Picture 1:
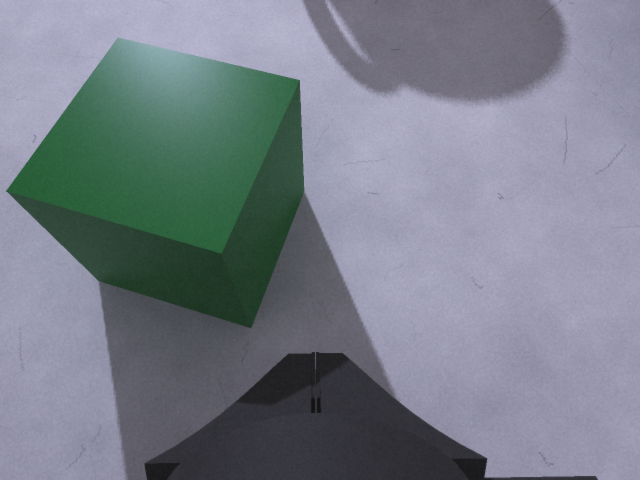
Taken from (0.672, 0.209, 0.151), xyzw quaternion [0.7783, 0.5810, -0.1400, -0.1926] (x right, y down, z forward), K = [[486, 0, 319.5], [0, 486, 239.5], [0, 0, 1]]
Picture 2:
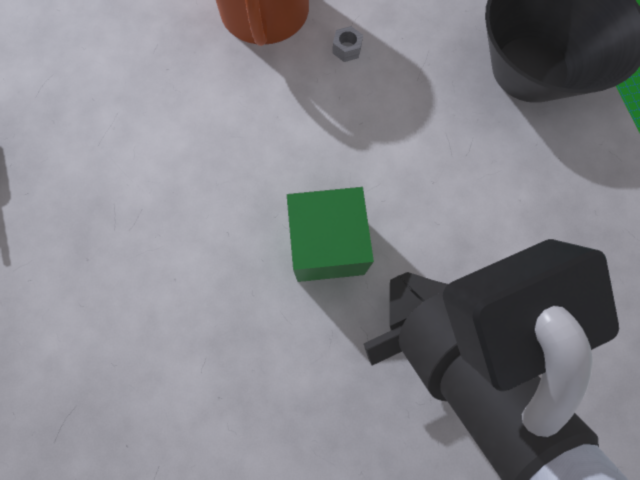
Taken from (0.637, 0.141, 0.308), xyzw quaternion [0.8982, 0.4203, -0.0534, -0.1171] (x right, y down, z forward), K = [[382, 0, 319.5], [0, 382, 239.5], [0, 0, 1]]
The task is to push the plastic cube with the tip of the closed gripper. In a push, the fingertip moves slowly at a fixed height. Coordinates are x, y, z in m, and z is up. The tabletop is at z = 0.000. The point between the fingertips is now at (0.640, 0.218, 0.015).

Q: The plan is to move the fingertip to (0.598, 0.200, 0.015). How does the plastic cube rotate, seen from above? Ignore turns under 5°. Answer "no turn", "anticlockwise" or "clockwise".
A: clockwise

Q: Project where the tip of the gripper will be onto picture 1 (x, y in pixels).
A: (222, 247)
